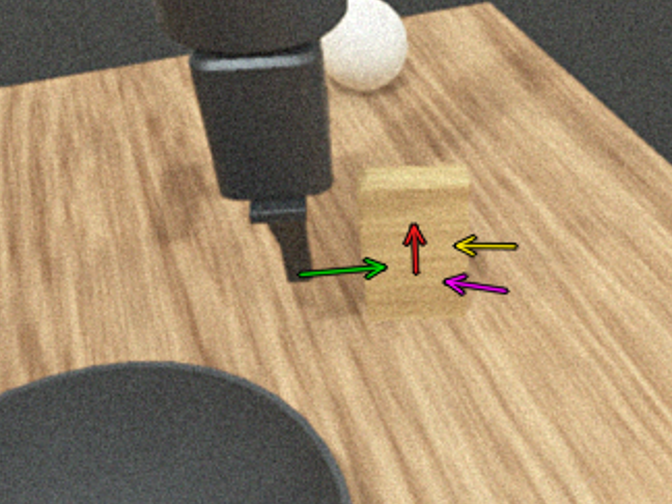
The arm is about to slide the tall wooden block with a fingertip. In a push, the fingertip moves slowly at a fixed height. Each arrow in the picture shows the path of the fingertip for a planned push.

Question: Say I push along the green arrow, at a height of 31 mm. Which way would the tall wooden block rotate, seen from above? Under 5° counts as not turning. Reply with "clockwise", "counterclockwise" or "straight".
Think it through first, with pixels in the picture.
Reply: The push goes from (300, 274) to (383, 267).
In the picture, it goes mostly right.
The center of mass is at (414, 247). Projected to the push's height, it's at (415, 264).
The push's line passes through the center of mass.
Pushing right, through the center of mass, slides it with almost no turn.
Answer: straight
